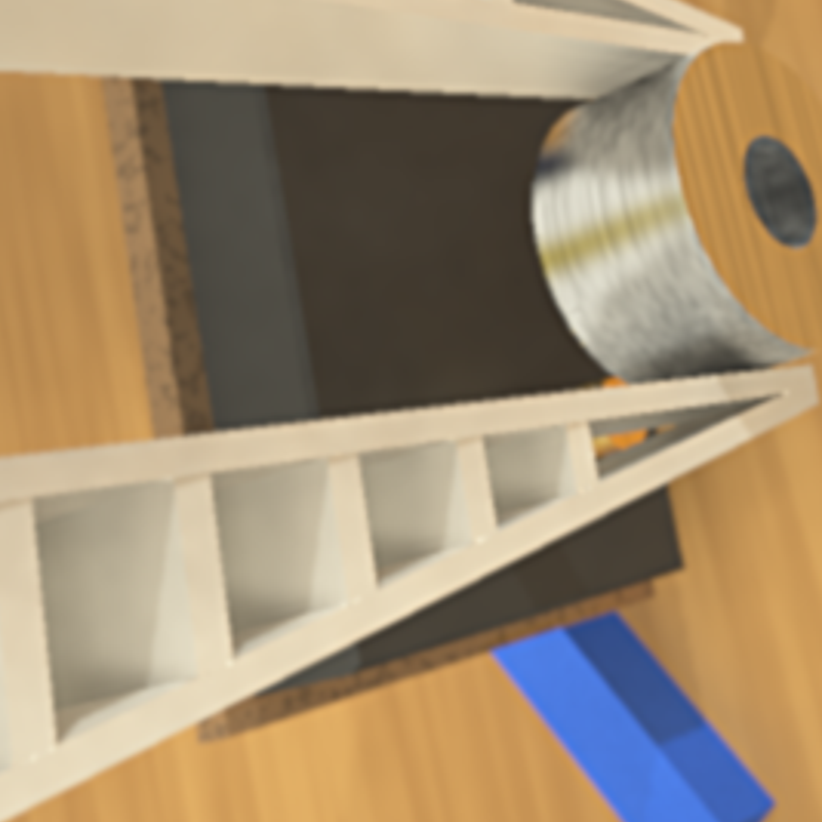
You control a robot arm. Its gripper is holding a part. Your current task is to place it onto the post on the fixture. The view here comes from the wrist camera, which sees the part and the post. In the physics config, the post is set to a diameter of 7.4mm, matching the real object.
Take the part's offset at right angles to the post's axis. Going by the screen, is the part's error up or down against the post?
The error is up on the screen.

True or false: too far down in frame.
False

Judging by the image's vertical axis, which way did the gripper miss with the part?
Up

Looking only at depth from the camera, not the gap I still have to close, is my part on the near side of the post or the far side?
It's on the near side.

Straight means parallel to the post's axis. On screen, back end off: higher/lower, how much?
Higher, 3°

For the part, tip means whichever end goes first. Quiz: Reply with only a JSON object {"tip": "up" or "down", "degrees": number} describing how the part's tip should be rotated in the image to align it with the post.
{"tip": "up", "degrees": 3}
